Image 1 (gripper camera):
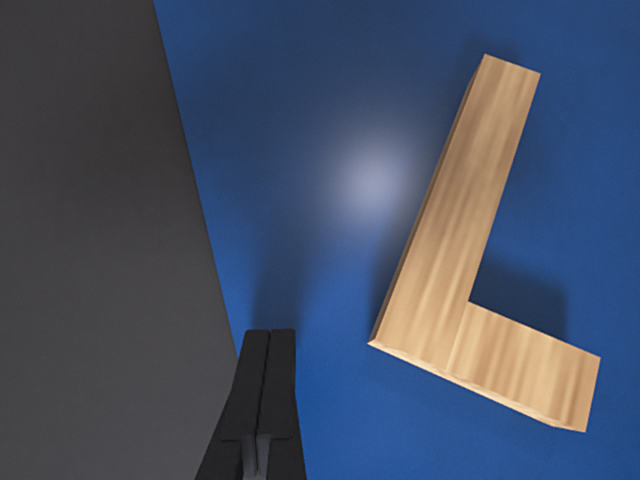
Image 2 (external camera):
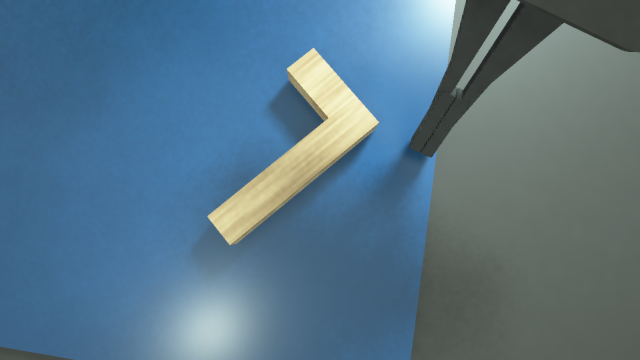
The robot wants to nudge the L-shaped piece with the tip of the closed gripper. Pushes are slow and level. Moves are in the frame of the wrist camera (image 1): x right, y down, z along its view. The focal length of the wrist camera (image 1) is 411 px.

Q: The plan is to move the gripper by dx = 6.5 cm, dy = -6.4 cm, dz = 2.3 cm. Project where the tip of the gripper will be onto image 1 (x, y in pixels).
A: (479, 132)

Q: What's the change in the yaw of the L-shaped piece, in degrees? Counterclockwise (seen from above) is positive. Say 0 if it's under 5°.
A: -8
